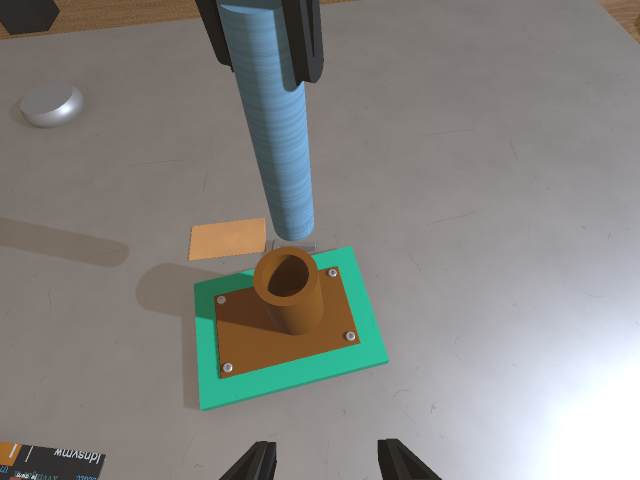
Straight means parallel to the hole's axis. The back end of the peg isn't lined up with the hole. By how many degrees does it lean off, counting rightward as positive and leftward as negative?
+1.9°
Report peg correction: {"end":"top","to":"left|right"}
{"end":"top","to":"left"}
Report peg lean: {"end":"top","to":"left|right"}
{"end":"top","to":"right"}
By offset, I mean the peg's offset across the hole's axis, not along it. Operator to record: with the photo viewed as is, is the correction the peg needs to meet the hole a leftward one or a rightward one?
Leftward
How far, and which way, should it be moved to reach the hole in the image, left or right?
11.8 mm left
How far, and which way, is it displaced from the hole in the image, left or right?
11.8 mm right
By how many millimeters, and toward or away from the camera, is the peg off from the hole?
11.4 mm away from the camera.
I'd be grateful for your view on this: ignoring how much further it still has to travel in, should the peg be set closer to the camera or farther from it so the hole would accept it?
closer
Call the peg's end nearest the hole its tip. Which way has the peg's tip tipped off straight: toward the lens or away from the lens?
Away from the lens, by 1.5°.
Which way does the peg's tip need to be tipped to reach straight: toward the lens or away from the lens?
Toward the lens, by 1.5°.
